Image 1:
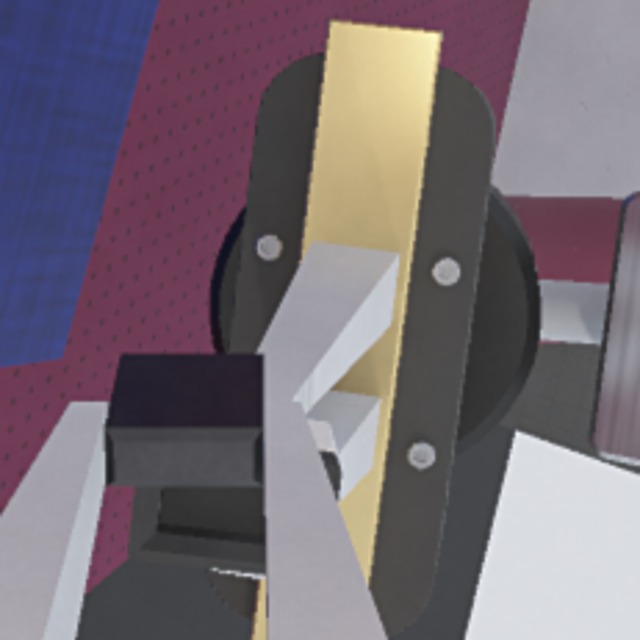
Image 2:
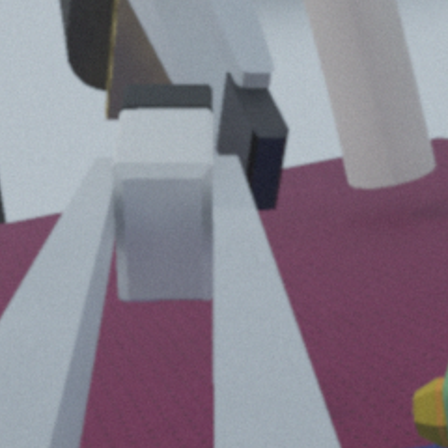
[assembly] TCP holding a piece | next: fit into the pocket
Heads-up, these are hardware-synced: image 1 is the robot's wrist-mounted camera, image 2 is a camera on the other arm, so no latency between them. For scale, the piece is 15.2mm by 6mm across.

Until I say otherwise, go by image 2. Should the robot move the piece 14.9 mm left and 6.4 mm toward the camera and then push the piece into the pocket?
No. Tilt the piece's tail end 11° right, pivoting on its leading end. Twist it 7° clockwise, as seen from its tail end. Then make that move, and slide it straight in.
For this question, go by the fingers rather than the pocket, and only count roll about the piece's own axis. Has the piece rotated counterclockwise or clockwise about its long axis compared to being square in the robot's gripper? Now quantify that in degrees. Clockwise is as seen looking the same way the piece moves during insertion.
0°
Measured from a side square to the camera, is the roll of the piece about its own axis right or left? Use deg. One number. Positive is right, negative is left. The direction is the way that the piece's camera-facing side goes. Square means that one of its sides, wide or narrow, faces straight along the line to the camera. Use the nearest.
28
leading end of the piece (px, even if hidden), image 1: (192, 376)
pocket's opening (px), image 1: (234, 512)
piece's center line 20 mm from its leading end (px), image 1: (184, 454)
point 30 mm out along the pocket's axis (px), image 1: (231, 600)
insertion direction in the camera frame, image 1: [0.00, -0.10, 1.00]
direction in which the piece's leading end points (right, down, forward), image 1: [0.01, -0.29, 0.96]
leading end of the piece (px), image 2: (265, 173)
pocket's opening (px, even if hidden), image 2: (169, 148)
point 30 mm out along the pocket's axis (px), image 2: (175, 63)
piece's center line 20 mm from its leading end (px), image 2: (238, 112)
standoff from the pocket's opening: 2.7 mm
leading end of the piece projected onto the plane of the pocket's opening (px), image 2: (266, 182)
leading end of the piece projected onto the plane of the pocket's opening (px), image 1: (193, 371)
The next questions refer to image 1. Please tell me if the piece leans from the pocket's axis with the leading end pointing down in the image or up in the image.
up
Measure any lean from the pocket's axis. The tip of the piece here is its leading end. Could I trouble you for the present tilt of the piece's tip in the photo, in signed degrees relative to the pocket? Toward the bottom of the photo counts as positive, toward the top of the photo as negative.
-11°
